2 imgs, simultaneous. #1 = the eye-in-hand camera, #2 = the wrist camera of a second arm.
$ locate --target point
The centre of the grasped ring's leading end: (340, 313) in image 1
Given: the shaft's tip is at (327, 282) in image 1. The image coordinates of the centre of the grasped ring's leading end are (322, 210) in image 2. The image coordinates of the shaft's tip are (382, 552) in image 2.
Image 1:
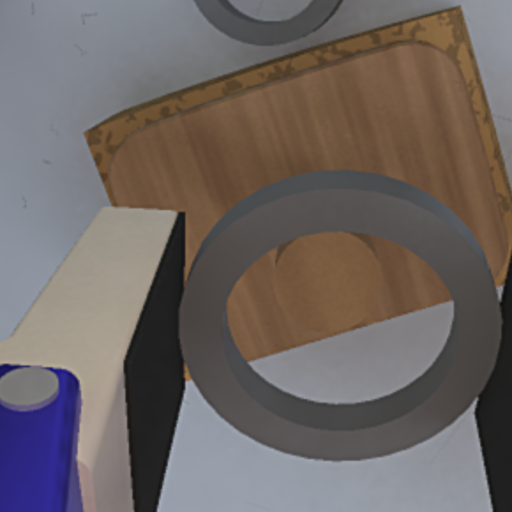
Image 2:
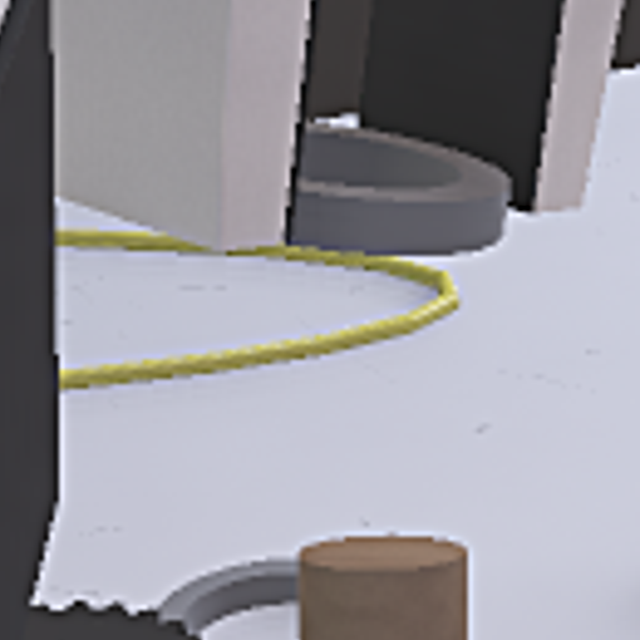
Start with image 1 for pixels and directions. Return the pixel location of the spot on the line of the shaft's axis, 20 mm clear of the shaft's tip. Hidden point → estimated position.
(329, 330)
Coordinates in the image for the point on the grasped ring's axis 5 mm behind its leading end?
(340, 337)
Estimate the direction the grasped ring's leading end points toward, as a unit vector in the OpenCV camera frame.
[-0.01, -0.59, 0.80]
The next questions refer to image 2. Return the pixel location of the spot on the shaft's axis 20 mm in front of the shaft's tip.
(379, 347)
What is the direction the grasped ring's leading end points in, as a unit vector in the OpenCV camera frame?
[-0.15, 0.94, 0.30]
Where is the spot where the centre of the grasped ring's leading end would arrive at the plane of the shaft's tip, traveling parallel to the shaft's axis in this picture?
(329, 543)
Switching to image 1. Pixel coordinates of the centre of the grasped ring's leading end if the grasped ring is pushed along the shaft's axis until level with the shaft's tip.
(334, 236)
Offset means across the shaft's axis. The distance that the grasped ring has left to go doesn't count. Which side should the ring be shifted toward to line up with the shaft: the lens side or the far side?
the far side
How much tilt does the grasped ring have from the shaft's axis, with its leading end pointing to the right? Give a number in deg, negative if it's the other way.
2
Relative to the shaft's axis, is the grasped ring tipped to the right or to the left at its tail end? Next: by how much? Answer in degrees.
left, 2°
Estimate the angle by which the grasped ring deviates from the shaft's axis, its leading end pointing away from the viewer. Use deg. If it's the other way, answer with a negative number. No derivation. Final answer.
-11
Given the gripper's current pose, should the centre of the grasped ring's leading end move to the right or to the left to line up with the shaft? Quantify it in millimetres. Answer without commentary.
left, 1.4 mm
